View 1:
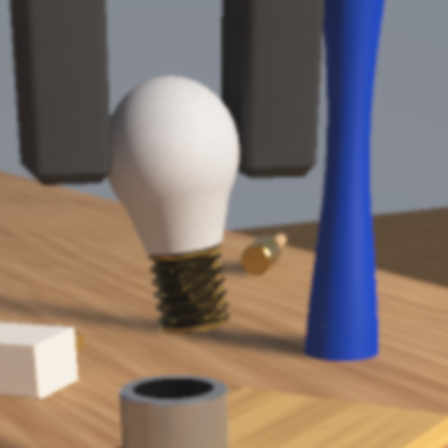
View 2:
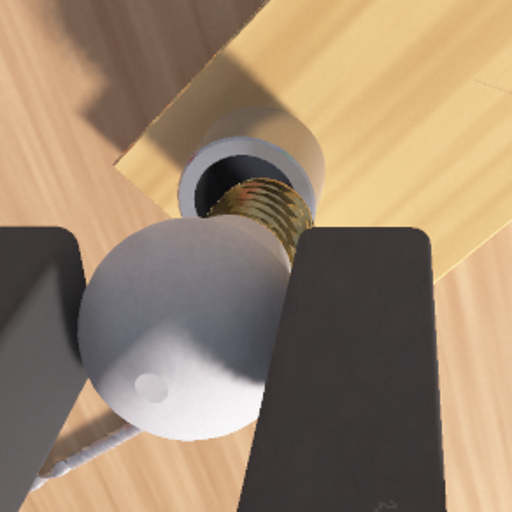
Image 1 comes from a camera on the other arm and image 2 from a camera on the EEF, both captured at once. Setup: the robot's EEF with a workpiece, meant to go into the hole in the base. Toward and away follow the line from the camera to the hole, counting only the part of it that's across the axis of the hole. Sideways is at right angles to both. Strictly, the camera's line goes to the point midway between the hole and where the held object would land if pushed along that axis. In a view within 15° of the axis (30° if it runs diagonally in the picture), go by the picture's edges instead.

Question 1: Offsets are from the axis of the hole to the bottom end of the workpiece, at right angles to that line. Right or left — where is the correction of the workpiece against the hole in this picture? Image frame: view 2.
Left
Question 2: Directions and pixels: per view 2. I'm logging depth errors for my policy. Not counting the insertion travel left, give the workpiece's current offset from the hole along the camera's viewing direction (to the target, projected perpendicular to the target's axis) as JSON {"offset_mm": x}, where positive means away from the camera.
{"offset_mm": -3.8}
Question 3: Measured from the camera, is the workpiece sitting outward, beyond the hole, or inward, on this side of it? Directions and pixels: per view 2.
Inward
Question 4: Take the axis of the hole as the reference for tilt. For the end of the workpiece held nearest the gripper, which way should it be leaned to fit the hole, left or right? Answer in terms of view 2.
right
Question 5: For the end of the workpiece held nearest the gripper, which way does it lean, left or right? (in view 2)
left
